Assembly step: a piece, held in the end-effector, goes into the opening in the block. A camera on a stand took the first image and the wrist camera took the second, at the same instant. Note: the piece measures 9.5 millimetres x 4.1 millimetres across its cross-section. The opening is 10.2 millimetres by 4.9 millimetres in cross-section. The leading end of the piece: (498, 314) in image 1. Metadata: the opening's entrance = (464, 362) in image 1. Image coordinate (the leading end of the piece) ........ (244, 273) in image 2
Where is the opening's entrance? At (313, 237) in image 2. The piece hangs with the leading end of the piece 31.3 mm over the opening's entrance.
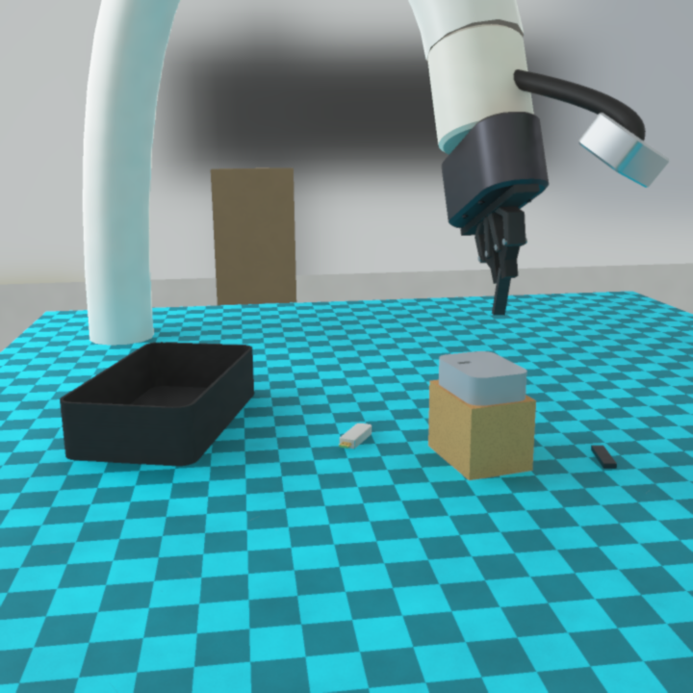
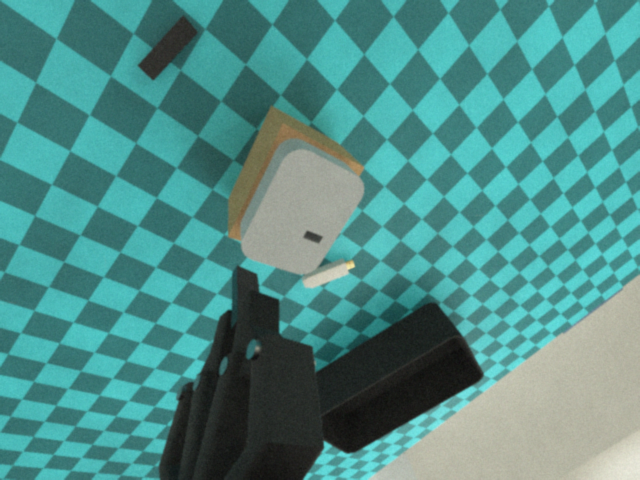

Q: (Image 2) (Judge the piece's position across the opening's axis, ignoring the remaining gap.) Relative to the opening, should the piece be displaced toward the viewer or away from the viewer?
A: Away from the viewer

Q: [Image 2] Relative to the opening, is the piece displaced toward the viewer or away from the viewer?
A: Toward the viewer

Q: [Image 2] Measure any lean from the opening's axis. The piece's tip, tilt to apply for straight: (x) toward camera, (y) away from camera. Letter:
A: x

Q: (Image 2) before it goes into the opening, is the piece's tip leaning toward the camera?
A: no

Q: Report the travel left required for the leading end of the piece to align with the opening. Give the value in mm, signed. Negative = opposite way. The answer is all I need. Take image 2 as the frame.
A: -35.0

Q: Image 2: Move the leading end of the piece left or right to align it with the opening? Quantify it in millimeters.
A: Right, 35.0 mm
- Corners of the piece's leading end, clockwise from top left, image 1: (491, 313), (502, 313), (505, 315), (493, 315)
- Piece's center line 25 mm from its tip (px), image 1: (503, 282)
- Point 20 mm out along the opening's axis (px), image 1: (465, 336)
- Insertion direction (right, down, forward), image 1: [0.01, 0.97, 0.25]
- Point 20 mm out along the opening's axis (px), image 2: (322, 258)
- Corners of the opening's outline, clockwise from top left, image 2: (307, 230), (323, 236), (318, 243), (302, 237)
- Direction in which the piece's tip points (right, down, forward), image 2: [-0.24, -0.39, 0.89]
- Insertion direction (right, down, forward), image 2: [-0.23, -0.52, 0.82]
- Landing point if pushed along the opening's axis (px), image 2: (242, 235)
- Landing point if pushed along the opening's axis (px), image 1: (496, 354)

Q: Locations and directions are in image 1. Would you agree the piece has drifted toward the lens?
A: No

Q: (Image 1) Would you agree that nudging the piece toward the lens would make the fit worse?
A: No

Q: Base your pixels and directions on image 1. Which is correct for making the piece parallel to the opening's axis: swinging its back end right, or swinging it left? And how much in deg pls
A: Left, 6°

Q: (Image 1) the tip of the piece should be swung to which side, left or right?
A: right
